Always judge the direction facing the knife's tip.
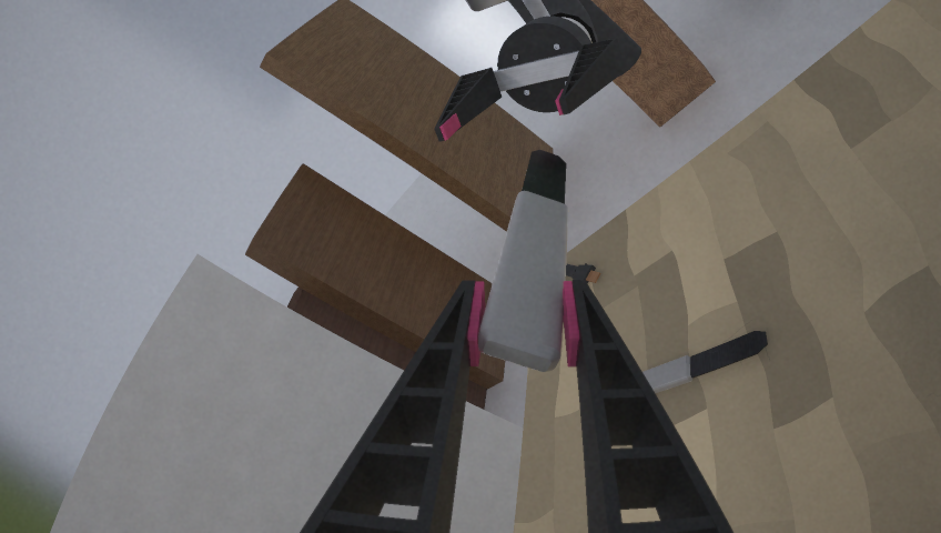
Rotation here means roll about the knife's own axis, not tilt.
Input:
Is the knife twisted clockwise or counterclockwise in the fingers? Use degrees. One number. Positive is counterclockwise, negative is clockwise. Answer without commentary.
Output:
18
